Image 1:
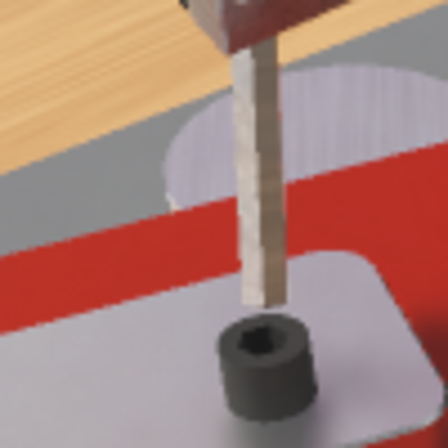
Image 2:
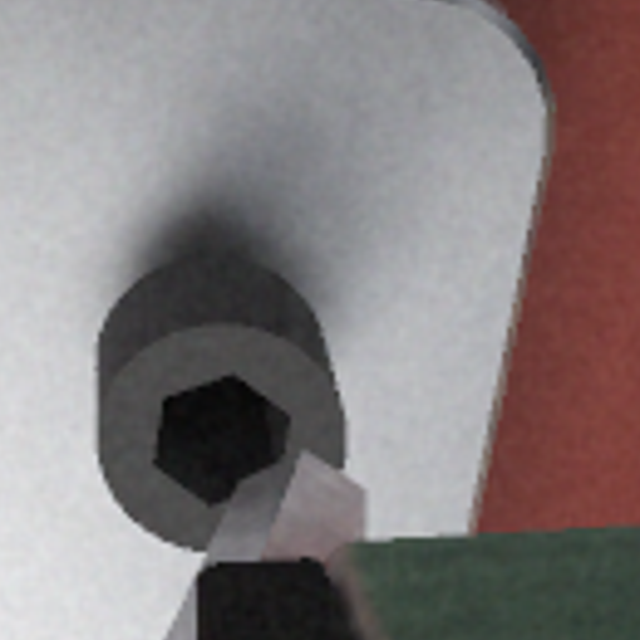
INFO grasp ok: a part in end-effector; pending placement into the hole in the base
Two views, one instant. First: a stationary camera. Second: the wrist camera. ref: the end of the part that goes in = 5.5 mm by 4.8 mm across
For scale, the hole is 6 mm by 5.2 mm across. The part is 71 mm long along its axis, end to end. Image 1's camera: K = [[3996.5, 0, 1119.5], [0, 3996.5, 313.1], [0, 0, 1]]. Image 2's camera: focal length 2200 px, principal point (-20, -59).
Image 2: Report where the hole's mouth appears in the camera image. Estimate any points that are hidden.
(221, 440)
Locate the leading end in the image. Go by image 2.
(304, 519)
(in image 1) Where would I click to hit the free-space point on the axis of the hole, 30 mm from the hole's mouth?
(226, 116)
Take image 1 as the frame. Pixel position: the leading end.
(266, 301)
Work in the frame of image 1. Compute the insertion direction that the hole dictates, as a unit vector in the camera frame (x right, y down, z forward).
[0.00, 0.81, 0.59]
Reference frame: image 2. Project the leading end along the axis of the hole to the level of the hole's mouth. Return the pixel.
(287, 438)
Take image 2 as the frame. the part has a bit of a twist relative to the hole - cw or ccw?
ccw
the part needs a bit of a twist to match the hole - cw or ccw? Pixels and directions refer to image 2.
cw
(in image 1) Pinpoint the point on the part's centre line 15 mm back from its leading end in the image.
(260, 173)
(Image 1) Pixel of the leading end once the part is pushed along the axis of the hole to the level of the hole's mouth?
(274, 351)
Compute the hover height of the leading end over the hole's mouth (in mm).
6.9
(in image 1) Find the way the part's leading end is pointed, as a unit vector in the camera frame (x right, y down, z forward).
[-0.03, 0.94, 0.35]
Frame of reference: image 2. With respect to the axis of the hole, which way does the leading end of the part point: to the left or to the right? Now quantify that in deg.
10 degrees right
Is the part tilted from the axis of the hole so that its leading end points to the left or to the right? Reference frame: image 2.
Right
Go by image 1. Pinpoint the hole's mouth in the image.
(263, 340)
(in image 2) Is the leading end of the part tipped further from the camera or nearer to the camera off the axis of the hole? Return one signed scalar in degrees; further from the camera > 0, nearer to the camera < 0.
12
